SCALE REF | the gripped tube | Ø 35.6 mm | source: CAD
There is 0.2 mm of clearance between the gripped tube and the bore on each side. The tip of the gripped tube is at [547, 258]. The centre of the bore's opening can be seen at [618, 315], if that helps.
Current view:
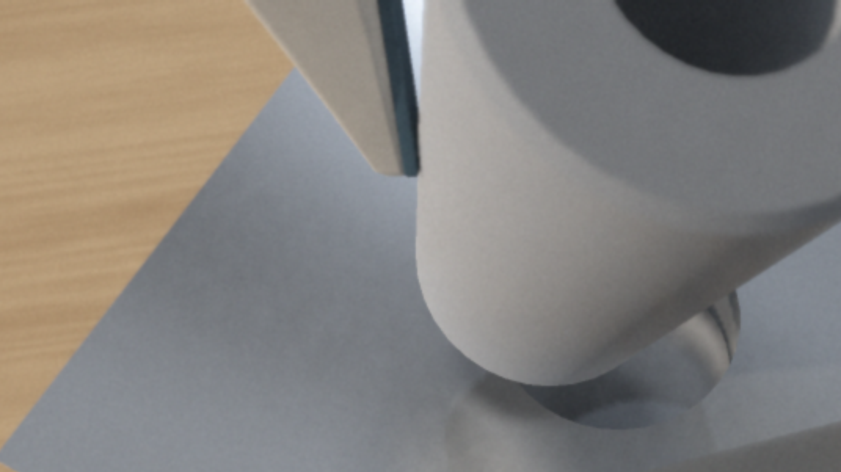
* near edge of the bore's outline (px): [630, 429]
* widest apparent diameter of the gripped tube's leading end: 260 px
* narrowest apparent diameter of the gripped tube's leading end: 247 px
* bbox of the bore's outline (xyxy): [497, 211, 740, 429]
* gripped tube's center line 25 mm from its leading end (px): [575, 209]
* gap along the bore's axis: 11.7 mm
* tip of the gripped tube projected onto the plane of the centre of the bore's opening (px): [553, 297]
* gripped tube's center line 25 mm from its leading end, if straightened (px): [531, 149]

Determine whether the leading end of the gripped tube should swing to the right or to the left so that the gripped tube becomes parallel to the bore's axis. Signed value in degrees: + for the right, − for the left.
10.2

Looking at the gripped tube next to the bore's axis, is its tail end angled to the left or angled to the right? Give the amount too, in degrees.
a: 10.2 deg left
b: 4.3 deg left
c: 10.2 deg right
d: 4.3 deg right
c

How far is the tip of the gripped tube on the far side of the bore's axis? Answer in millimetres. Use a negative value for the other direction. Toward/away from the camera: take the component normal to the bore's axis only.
3.9

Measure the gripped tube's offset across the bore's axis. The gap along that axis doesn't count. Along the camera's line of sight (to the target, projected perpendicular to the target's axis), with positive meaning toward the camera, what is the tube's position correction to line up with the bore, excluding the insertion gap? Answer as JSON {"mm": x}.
{"mm": 3.9}

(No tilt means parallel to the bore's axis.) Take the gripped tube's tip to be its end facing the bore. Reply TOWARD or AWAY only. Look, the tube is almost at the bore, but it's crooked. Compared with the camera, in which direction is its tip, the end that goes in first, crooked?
AWAY
